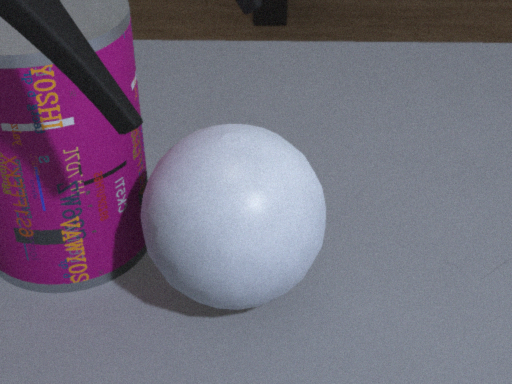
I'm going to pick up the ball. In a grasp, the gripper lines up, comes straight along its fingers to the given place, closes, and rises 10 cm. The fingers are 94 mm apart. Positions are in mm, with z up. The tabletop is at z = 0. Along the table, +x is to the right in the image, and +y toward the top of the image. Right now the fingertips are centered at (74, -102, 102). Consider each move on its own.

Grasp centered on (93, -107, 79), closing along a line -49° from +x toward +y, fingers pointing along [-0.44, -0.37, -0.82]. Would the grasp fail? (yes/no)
yes

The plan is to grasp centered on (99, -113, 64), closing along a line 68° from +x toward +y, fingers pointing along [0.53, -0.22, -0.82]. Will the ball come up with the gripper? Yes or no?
No

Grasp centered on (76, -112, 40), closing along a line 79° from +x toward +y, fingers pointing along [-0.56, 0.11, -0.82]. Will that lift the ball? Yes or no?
Yes
